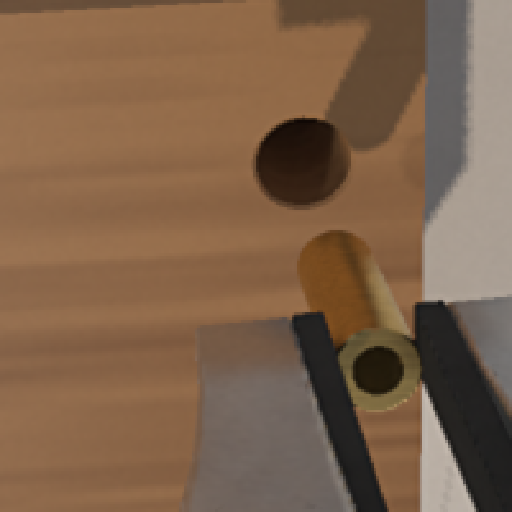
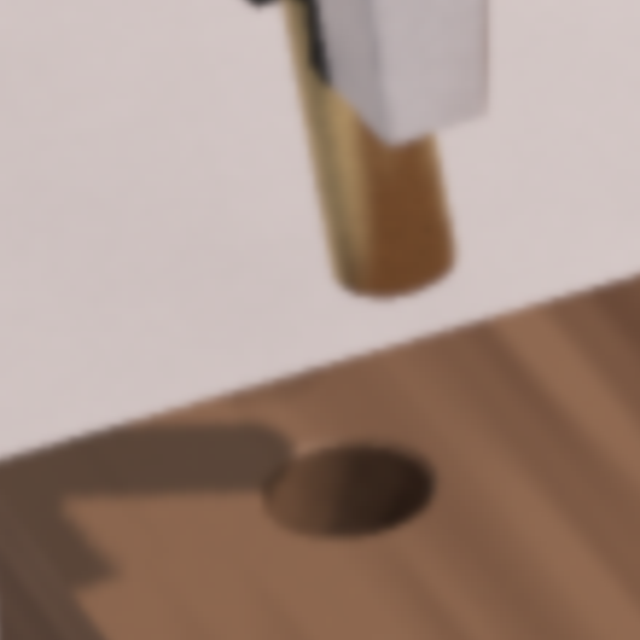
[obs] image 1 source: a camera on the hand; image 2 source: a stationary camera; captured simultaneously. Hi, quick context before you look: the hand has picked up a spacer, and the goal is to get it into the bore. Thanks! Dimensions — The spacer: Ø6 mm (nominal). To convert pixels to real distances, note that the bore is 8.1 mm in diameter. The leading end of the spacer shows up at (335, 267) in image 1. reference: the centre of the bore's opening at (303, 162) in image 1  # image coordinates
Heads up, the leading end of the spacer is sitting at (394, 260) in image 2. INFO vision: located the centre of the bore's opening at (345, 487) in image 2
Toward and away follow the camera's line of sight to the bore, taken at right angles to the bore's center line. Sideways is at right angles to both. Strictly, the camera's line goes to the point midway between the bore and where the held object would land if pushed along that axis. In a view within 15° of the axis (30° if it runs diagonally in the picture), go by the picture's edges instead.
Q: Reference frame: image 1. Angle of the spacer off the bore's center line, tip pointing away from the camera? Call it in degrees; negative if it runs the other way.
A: 5.2
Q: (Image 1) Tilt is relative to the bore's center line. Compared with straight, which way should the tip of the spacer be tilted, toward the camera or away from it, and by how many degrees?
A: Toward the camera, 5.2°
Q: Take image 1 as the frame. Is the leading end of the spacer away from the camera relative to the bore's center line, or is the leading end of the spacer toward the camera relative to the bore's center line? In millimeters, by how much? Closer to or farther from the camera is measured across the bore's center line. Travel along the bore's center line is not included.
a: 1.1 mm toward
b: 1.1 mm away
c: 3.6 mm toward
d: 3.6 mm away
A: d
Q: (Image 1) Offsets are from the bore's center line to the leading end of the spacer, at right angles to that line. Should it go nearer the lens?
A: Yes
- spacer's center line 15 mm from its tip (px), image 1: (373, 359)
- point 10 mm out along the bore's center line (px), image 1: (324, 218)
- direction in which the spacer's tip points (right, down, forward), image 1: [-0.02, -0.18, 0.98]
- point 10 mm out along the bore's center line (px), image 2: (330, 308)
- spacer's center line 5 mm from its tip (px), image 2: (378, 173)
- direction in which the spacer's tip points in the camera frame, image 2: [0.16, 0.82, 0.55]
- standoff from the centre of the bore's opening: 11.2 mm
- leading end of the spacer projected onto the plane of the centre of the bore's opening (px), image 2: (410, 460)
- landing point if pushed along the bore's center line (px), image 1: (311, 201)
